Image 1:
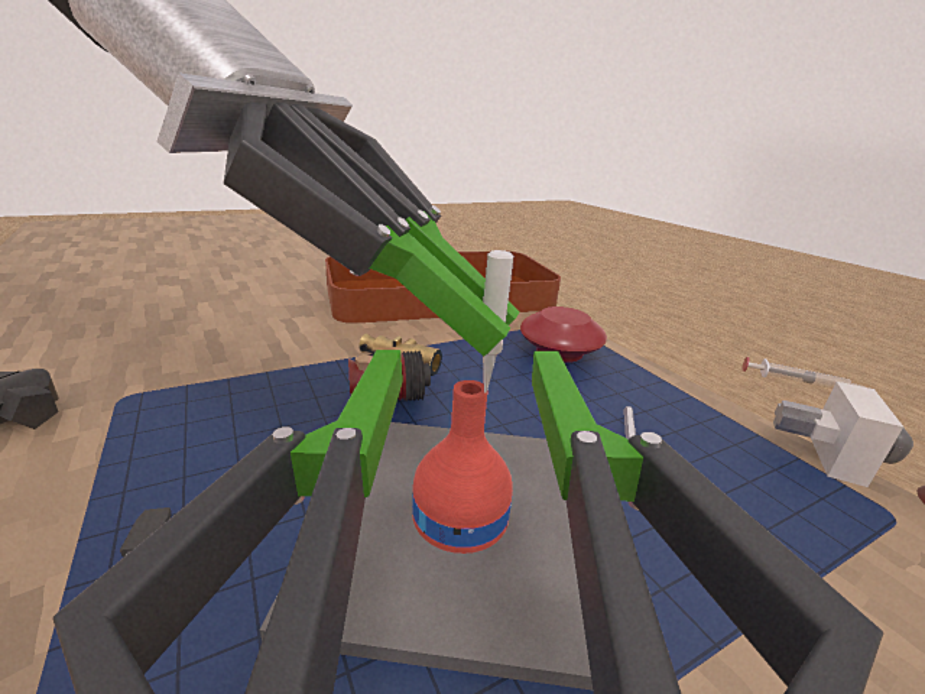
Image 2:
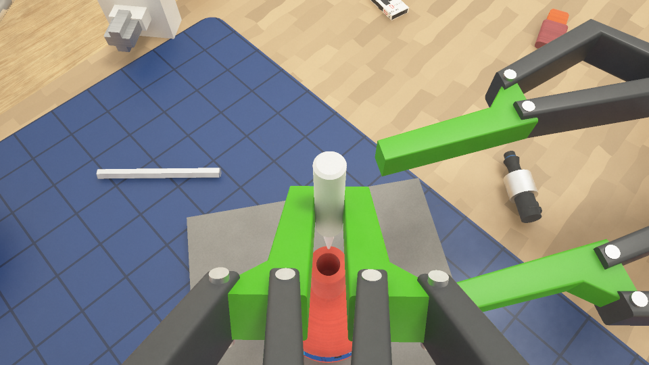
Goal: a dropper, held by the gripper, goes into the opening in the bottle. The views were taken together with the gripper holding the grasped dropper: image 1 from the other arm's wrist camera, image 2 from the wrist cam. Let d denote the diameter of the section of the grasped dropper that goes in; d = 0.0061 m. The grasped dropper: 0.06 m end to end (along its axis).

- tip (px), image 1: (485, 391)
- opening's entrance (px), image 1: (470, 388)
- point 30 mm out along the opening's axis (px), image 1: (475, 325)
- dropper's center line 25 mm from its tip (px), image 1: (491, 339)
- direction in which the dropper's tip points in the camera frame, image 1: [-0.07, 0.90, 0.44]
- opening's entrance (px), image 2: (328, 264)
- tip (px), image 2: (328, 247)
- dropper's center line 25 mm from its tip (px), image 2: (329, 219)
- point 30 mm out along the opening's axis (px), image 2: (328, 232)
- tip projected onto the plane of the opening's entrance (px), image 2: (328, 247)
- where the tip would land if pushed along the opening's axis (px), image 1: (485, 392)
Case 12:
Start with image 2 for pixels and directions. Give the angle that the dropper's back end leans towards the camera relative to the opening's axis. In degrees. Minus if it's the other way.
-1
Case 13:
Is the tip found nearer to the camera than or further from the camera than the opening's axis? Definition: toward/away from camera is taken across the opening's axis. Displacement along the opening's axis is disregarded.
further
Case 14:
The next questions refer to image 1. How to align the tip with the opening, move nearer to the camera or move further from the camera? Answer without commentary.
further
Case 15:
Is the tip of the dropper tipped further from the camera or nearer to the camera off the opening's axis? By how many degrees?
0°
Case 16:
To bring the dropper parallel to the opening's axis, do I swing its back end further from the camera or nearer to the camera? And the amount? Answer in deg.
0°
